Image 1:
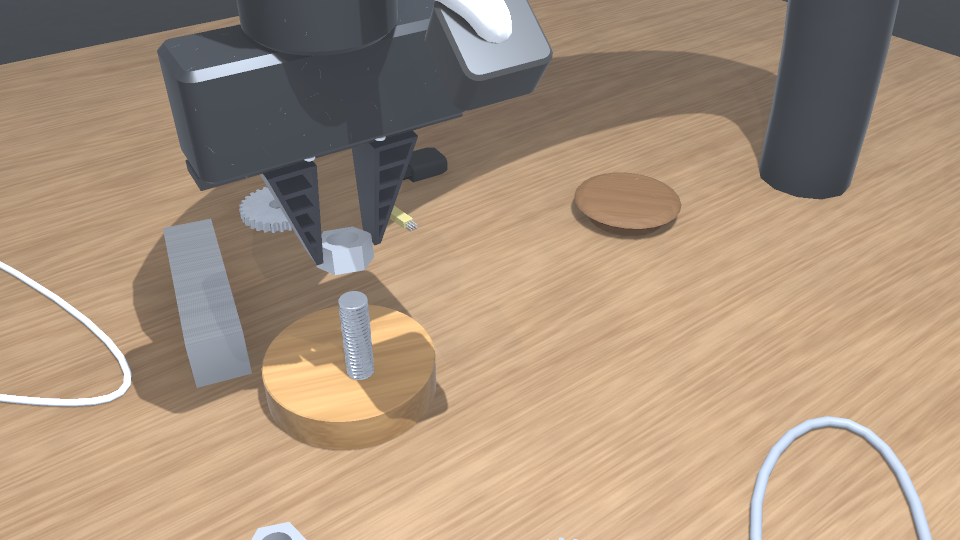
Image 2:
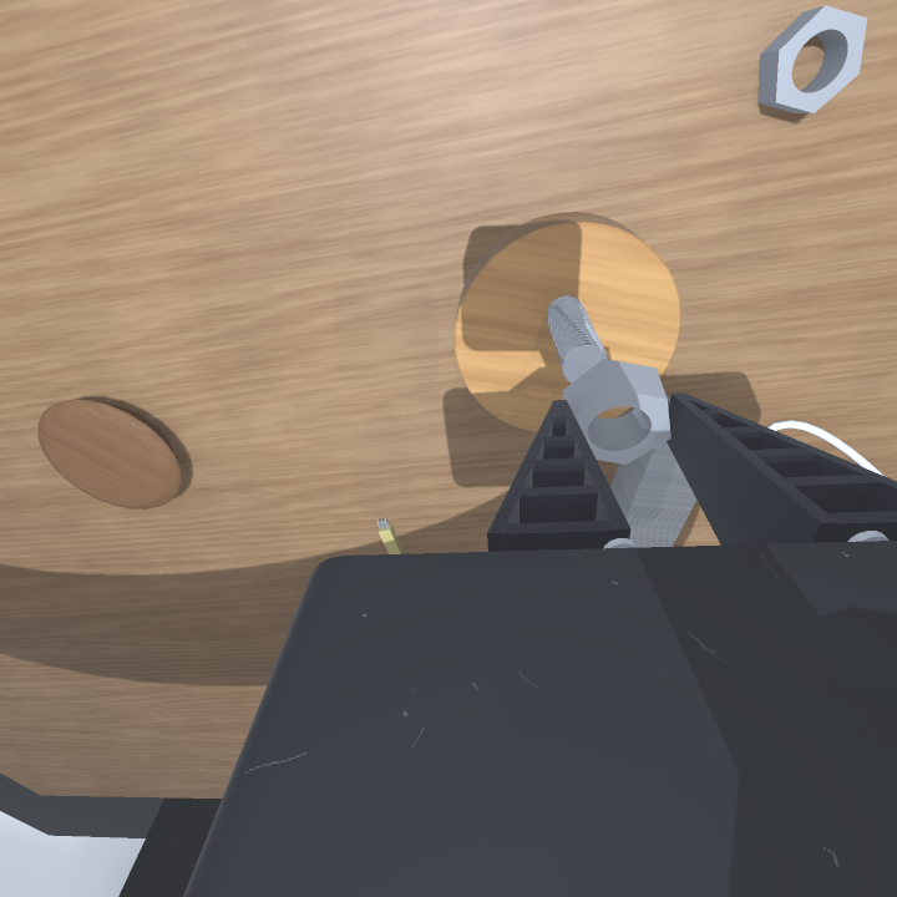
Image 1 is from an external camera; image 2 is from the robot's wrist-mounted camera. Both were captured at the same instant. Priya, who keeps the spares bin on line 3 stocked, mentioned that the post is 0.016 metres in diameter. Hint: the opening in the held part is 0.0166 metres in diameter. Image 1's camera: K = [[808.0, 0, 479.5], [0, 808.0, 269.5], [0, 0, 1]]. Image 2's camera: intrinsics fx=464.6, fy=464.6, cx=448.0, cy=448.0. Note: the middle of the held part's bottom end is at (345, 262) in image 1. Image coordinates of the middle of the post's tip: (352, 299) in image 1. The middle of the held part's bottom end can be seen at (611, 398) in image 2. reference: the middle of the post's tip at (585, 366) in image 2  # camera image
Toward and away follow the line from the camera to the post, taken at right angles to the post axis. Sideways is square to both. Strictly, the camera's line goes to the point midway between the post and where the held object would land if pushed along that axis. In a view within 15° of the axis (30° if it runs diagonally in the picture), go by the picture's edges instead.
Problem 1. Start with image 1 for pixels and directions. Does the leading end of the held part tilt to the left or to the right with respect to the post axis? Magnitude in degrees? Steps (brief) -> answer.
Leading end at (345, 262)
10 mm back along its center line: (343, 244)
If it were straight, that would be at (343, 246)
The difference has a component of 0.3 px to the left
At about 2.01 px/mm, that's 0.3 / 2.01 = 0.1 mm
Its tail end leans asin(0.1 / 10) = 1° that way, so its leading end points to the right
Answer: Right, 1°
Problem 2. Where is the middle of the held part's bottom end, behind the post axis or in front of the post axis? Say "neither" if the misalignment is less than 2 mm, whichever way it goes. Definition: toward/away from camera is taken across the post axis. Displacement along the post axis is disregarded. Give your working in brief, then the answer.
Image 1: leading end at (345, 262), post at (352, 299)
Image 2: leading end at (611, 398), post at (585, 366)
Let g be the gap along the axis, d the offset away from image 1's camera, and s the offset to the right in image 1
s ≈ -1.5 mm
In image 1 it looks 19.1 mm out along the axis: 0.79 g + 0.62 d = 19.1
In image 2 it looks 3.5 mm across the axis (right is positive): -0.69 d - 0.73 s = 3.5
Solving: g = 26.9 mm, d = -3.5 mm
Answer: In front
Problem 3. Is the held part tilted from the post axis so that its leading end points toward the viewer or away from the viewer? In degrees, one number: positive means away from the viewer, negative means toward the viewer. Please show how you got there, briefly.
If it were straight, the held part would be seen about 55° from end-on
It's seen about 64° from end-on
Its tail end leans 64 - 55 = 9° away from the viewer, so its leading end points toward the viewer
Answer: -9
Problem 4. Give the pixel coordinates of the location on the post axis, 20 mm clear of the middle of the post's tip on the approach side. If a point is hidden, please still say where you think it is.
(349, 269)
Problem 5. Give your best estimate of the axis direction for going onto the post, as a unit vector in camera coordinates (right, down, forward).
[-0.01, 0.81, 0.59]
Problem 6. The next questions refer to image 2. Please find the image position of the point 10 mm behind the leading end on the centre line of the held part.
(616, 420)
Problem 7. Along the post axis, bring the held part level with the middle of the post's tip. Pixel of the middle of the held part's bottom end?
(594, 358)
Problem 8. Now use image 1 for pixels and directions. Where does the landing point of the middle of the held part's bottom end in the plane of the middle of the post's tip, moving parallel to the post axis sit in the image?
(350, 303)
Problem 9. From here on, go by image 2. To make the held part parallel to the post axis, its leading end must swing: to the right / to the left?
Left
